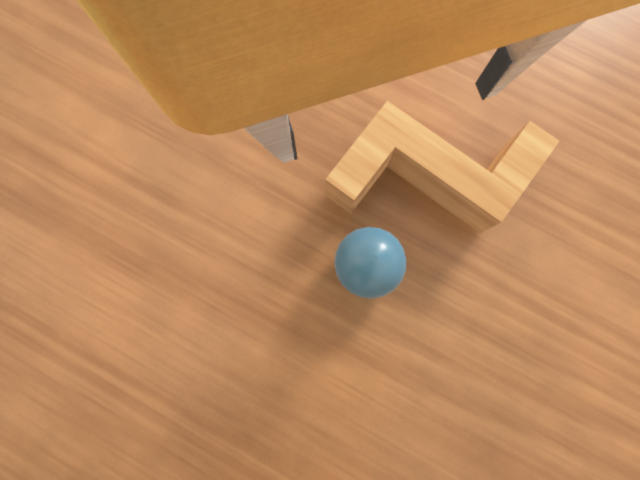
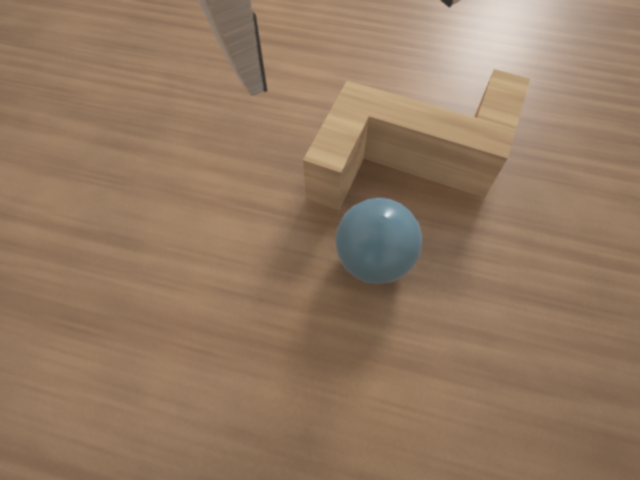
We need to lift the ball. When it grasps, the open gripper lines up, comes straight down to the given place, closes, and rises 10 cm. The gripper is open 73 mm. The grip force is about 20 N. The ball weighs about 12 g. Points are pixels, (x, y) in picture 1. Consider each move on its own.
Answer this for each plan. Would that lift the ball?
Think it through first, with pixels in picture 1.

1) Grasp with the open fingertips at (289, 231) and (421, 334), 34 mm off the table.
Way in: clear.
Between the pads: nothing. They close 3 mm short of it.
Answer: No

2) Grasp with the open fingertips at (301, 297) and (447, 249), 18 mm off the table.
Way in: clear.
The fingers overlap it by 16 mm from their tips.
Width at the pads: 33 mm
Once gripped, the pads press on it about 15° from head-on.
Weight: about 12 g
Center of mass: (370, 262), 6 mm horizontally from the middle of where it's gripped
The pads can hold that.
Answer: Yes

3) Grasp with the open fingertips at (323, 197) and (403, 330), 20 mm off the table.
Way in: clear.
The fingers overlap it by 14 mm from their tips.
Width at the pads: 32 mm
Once gripped, the pads press on it about 10° from head-on.
Weight: about 12 g
Center of mass: (370, 262), 4 mm horizontally from the middle of where it's gripped
The pads can hold that.
Answer: Yes
